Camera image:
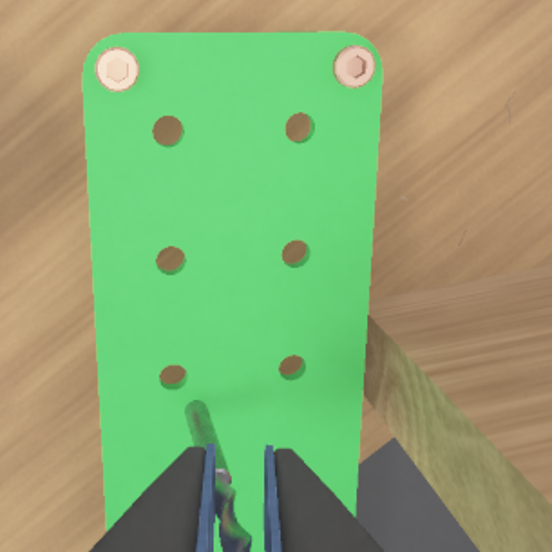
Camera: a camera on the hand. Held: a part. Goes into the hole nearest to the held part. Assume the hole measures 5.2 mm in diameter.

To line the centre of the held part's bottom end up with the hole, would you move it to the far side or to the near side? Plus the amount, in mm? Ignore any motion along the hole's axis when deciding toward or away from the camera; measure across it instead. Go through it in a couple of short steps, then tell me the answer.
Leading end at [195, 409], hole at [173, 377]
Gap along the axis ≈ 1.3 mm
Pushed straight in, it lands at [194, 406]
Its miss has a component of 33.4 px to the far side
Scale that way ≈ 4.87 px/mm
Offset = 33.4 / 4.87 = 6.9 mm
Final answer: 6.9 mm to the near side
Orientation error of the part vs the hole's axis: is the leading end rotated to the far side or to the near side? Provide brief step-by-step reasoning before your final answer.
If it were straight, the part would be seen about 31° from end-on
It's seen about 28° from end-on
Its rear end leans 31 - 28 = 3° to the near side, so its leading end points to the far side
Final answer: far side
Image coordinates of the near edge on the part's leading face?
[193, 401]
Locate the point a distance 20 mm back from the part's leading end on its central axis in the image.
[213, 468]
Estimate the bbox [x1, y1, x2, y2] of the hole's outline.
[159, 364, 187, 390]
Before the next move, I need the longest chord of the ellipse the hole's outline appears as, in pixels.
29
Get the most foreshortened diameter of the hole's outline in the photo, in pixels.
26
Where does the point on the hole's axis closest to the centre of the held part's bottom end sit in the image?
[174, 380]
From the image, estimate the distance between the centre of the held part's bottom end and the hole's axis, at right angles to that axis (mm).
7.3
